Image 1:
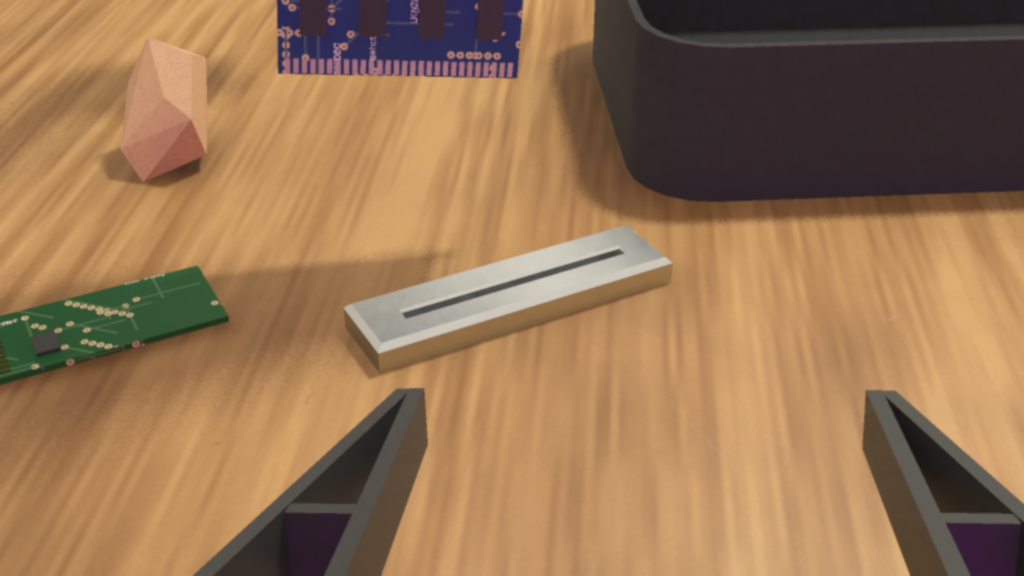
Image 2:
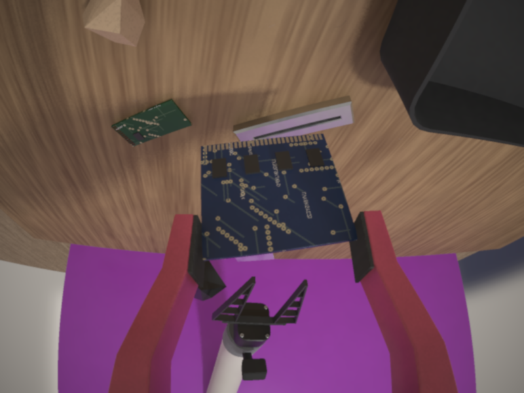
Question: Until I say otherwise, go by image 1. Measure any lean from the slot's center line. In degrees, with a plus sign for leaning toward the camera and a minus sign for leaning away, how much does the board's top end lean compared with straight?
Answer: -5°
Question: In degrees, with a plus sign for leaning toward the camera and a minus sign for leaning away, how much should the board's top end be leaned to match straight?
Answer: +5°
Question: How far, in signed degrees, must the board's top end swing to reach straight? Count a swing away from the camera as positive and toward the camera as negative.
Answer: -5°
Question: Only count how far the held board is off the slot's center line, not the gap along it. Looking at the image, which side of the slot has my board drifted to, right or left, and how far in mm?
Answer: Left, 27.3 mm
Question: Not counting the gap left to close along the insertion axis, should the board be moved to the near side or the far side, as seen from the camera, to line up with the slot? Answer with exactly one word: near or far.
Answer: near
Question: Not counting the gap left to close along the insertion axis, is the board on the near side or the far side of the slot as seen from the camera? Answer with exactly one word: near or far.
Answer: far
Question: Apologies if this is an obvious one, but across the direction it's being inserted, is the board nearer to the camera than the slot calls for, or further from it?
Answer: further
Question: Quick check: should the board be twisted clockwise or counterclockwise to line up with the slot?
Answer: counterclockwise
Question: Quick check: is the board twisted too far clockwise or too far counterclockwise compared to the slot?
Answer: clockwise
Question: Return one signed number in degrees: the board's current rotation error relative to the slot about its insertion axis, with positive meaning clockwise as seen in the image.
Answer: 19
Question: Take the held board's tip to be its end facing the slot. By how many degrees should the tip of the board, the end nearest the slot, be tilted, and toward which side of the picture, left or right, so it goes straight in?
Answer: 5° to the right
